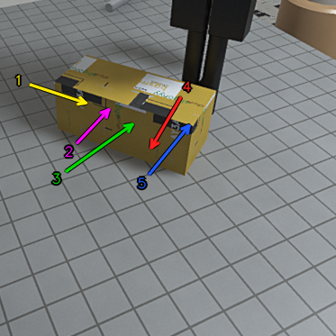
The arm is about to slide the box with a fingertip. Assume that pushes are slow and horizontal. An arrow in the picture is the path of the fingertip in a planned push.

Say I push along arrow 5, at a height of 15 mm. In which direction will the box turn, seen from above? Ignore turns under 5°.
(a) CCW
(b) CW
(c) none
a
